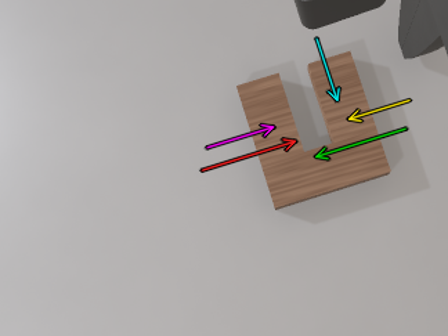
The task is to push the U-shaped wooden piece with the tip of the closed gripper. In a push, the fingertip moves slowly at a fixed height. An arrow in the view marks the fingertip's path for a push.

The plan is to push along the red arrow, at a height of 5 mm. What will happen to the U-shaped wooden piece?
It slides along with almost no turn.
